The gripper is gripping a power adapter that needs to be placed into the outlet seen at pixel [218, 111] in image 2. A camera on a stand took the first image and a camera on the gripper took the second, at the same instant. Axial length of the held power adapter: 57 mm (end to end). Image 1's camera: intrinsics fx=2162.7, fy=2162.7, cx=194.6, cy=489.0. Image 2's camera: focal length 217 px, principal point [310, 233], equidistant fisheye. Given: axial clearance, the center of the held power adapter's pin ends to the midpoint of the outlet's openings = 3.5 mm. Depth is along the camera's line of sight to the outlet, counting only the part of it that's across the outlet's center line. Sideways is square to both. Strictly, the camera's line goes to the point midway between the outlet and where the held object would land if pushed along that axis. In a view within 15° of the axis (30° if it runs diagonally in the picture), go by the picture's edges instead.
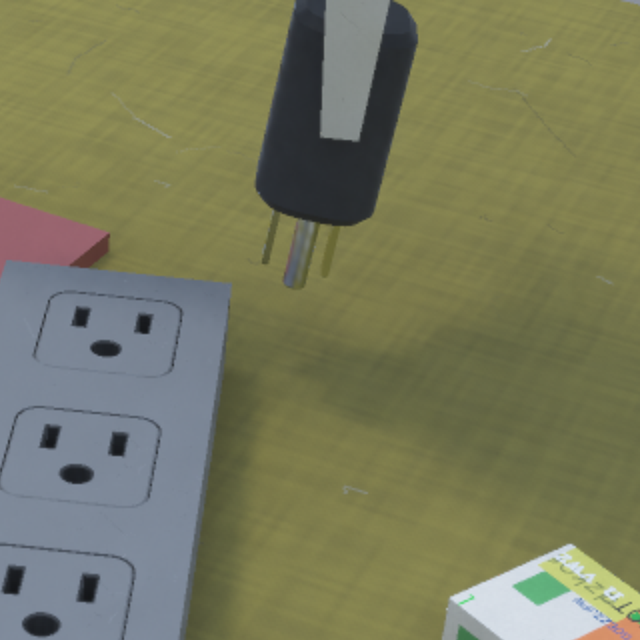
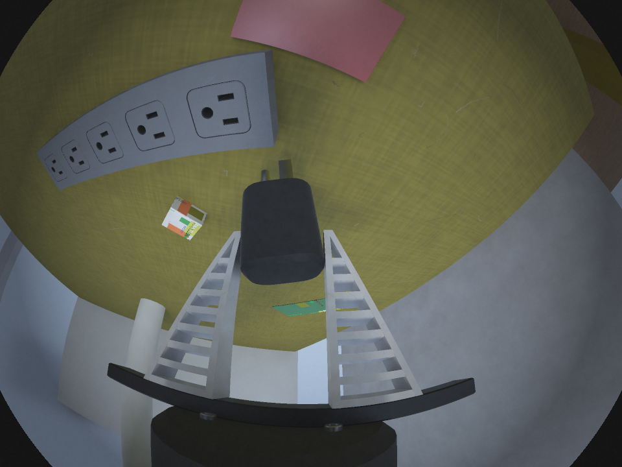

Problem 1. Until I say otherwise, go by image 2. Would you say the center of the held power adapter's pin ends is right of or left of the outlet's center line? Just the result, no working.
Right
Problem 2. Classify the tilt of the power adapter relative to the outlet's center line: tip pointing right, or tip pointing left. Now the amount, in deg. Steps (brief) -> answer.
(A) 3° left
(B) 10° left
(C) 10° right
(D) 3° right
Tip at [276, 170]
50 mm back along its center line: [282, 257]
If it were straight, that would be at [262, 250]
The difference has a component of 22.3 px right
At about 2.51 px/mm, that's 22.3 / 2.51 = 8.9 mm
Its tail end leans asin(8.9 / 50) = 10° that way, so its tip points left
Final answer: B
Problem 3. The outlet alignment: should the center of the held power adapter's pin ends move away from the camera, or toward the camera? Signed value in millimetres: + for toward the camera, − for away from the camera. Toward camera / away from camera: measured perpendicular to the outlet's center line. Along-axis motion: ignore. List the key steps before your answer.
Image 2: tip at [276, 170], outlet at [218, 111]
Image 1: tip at [293, 274], outlet at [109, 333]
Let g be the gap along the axis, d the offset away from image 2's camera, and s the offset to the right in image 2
s ≈ 40.0 mm
In image 2 it looks 1.7 mm out along the axis: 0.47 g + 0.81 d - 0.34 s = 1.7
In image 1 it looks 14.2 mm out along the axis: 0.85 g - 0.32 d + 0.41 s = 14.2
Solving: g = 3.7 mm, d = 16.7 mm
Final answer: +16.7
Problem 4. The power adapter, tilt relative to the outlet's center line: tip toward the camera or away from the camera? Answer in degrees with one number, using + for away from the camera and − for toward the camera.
-2
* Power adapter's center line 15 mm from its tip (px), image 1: [310, 208]
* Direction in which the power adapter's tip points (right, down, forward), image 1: [-0.20, 0.86, 0.46]
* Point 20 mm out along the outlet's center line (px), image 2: [201, 128]
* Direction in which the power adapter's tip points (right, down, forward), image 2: [-0.14, -0.85, 0.51]
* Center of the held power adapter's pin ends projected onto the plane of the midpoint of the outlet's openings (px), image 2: [276, 167]
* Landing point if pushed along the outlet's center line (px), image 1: [292, 289]
